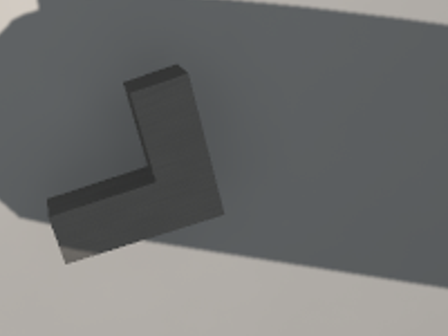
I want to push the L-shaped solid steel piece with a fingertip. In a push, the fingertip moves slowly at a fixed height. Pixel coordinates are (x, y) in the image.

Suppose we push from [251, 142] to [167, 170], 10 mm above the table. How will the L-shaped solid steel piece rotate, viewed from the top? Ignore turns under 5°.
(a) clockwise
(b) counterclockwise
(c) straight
c
